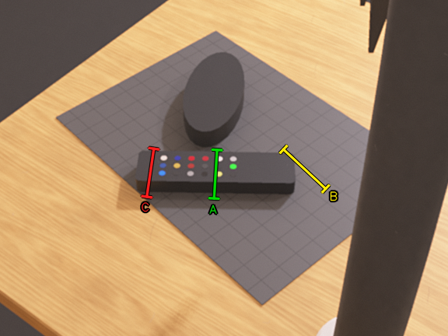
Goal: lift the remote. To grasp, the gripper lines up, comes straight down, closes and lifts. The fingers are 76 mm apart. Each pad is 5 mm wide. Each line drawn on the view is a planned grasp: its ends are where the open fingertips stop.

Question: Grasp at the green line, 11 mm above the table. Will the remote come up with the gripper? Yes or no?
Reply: Yes
